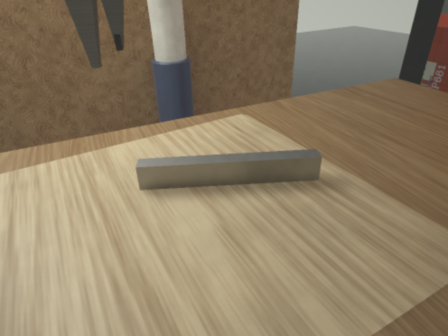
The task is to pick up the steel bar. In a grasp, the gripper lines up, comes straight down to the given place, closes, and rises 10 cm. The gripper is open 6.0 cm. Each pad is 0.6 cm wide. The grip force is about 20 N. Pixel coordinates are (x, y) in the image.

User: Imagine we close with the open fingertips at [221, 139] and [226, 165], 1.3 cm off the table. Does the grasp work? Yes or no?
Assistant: No
